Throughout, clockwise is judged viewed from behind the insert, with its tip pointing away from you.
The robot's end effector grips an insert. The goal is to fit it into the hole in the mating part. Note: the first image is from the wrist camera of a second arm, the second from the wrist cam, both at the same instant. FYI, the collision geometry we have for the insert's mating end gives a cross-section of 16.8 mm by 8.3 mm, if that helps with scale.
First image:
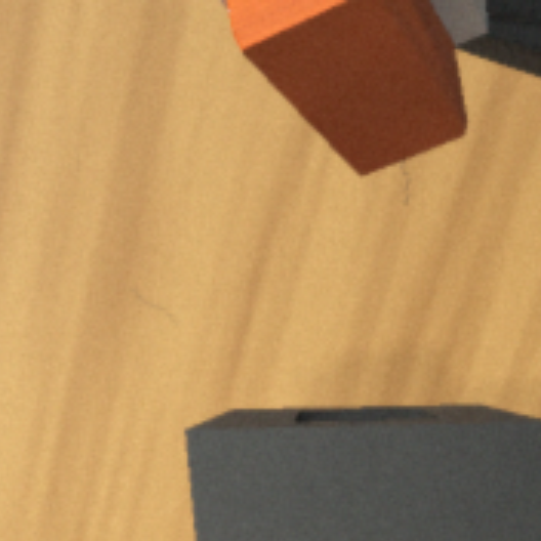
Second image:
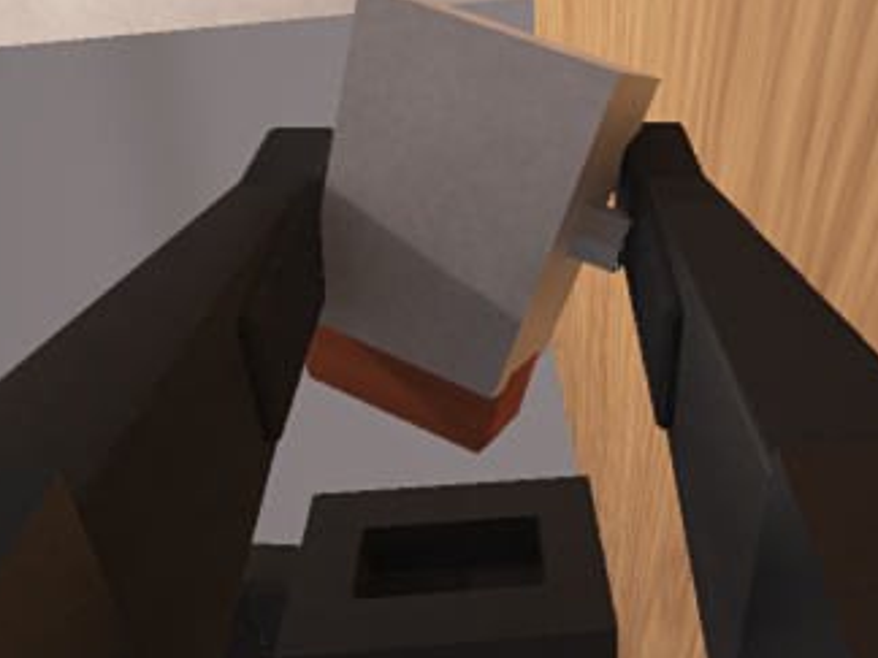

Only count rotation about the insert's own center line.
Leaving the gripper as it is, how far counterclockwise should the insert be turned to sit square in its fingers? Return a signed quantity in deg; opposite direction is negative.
20
